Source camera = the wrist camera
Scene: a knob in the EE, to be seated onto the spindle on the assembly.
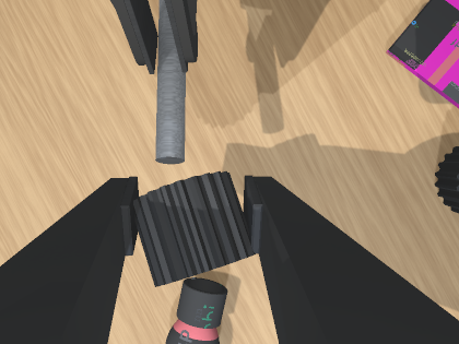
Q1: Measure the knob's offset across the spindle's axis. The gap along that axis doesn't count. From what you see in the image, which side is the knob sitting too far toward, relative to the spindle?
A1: The right

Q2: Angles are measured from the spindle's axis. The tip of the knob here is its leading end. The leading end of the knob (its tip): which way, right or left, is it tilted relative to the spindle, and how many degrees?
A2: Left, 18°

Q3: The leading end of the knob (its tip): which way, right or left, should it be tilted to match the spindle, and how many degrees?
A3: Right, 18°

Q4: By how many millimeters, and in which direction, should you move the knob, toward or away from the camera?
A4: 3.5 mm toward the camera
